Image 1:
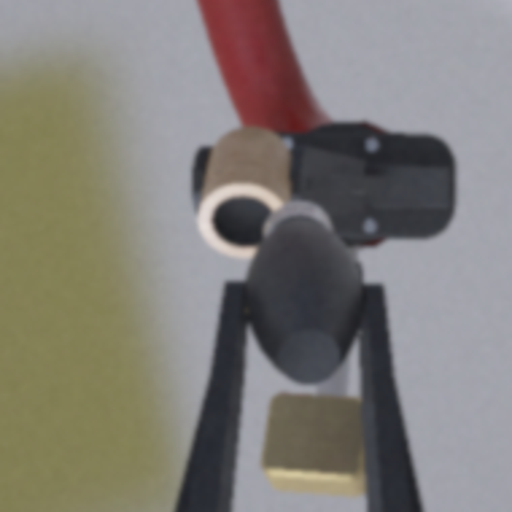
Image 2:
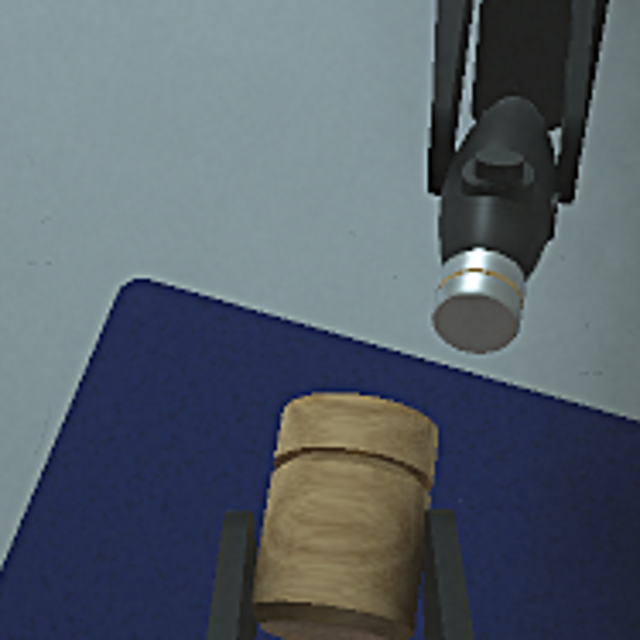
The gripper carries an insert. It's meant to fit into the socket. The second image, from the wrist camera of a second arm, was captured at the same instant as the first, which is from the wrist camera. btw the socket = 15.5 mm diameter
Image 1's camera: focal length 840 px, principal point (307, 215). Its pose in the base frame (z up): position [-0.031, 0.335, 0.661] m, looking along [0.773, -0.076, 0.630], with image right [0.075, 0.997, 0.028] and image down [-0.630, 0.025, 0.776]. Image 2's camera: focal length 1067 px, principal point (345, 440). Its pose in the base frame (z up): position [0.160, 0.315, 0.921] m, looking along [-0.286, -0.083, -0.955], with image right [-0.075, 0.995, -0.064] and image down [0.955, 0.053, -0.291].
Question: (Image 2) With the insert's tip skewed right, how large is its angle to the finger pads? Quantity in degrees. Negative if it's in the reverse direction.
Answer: -2
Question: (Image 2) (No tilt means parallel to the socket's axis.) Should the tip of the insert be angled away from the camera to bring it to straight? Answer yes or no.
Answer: yes
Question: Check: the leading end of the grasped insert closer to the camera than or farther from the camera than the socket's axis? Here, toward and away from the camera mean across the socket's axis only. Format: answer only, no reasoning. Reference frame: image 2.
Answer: Farther
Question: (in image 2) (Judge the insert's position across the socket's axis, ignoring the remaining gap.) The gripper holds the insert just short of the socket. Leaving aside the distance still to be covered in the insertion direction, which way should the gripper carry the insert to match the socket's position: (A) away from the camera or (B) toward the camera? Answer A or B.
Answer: B
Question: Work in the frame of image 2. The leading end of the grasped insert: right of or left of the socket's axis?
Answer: Right
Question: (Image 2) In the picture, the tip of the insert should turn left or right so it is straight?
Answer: right
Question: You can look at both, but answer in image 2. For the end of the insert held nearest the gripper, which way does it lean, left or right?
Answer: right
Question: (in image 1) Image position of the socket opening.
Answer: (243, 222)
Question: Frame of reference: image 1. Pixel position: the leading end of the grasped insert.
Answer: (298, 233)
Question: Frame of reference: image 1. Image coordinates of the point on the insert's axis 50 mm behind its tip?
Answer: (308, 347)
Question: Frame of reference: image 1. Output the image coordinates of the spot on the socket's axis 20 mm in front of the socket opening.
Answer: (236, 277)
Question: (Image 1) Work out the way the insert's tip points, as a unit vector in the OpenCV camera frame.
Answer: [-0.04, -0.31, 0.95]
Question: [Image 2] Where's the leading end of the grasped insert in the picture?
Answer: (474, 324)
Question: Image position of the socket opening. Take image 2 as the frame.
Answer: (360, 425)
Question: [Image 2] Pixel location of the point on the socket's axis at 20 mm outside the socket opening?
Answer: (380, 293)
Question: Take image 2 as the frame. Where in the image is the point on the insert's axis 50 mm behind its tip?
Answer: (513, 127)
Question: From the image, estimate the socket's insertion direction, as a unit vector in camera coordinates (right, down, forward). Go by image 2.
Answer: [-0.14, 0.93, -0.34]
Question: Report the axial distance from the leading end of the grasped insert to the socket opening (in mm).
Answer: 24.0 mm
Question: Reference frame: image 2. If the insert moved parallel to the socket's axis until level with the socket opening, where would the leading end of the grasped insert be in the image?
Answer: (457, 472)
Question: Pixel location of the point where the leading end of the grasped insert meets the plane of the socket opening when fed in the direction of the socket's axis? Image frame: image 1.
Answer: (300, 168)
